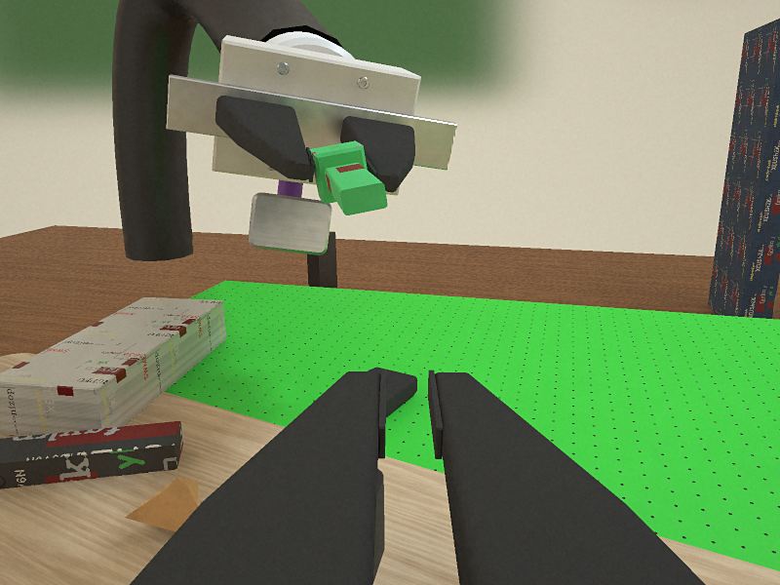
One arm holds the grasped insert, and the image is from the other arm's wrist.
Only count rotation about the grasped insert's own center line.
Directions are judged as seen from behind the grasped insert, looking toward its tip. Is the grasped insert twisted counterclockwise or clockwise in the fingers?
Clockwise
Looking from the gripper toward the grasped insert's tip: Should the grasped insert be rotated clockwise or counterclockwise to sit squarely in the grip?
Counterclockwise
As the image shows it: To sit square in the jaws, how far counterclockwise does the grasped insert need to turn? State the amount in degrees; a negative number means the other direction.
-18.7
